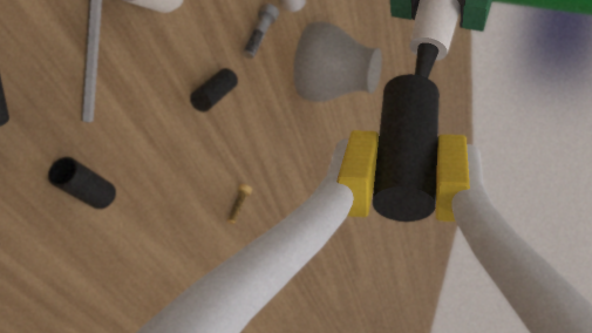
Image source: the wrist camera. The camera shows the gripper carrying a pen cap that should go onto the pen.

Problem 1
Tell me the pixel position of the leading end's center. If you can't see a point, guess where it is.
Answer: [411, 92]
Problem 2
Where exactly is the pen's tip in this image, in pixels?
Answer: [420, 80]
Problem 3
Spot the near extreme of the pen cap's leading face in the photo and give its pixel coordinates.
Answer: [415, 73]
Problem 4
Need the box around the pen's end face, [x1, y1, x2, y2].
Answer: [413, 76, 426, 84]
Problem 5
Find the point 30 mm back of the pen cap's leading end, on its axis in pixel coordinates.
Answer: [404, 194]
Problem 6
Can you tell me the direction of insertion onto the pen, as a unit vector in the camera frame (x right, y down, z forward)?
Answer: [0.23, -0.85, 0.47]
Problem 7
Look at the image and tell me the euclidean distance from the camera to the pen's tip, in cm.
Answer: 17.7 cm
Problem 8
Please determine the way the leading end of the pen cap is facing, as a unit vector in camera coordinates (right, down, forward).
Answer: [0.07, -0.76, 0.65]
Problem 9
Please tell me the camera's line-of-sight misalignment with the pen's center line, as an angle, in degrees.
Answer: 58°
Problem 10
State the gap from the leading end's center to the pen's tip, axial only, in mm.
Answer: 4.3 mm
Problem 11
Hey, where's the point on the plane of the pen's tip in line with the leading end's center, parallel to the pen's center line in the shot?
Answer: [415, 78]
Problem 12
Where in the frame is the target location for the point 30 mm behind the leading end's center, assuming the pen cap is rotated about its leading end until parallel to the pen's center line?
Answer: [381, 204]
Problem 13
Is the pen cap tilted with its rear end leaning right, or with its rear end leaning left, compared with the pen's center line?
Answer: right
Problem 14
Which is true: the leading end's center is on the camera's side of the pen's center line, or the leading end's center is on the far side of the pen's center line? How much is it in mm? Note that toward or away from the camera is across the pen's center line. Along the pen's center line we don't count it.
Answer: camera's side, 0.5 mm
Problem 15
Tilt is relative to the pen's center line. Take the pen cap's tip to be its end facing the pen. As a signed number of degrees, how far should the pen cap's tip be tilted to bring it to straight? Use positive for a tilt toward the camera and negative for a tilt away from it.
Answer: +12°
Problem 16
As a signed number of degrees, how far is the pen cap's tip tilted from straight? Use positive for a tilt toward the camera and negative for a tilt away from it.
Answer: -12°
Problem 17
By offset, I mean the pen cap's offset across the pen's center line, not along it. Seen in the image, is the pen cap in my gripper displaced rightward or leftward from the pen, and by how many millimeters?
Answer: Leftward, 1.4 mm
